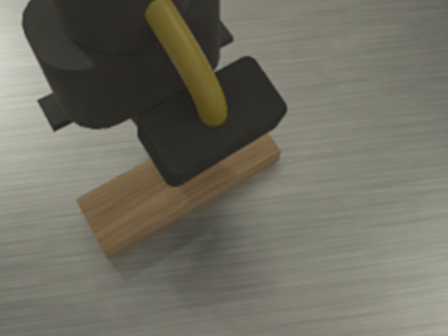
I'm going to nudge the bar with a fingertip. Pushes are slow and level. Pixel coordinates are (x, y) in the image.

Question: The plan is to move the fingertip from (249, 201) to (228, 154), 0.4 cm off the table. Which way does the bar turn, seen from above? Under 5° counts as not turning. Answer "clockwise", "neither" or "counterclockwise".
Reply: counterclockwise

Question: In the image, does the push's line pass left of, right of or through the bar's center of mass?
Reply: Right of it

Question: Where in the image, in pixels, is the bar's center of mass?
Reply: (181, 179)

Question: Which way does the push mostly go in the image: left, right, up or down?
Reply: up
